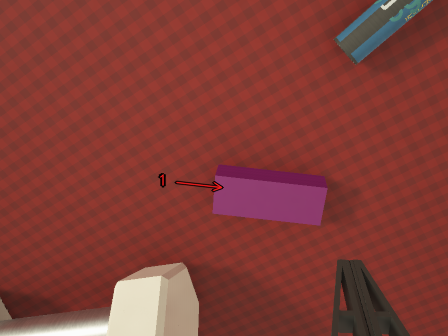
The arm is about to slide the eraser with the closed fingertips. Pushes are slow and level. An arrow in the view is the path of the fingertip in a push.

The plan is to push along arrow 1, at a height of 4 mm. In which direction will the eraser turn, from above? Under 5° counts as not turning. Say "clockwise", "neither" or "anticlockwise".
neither
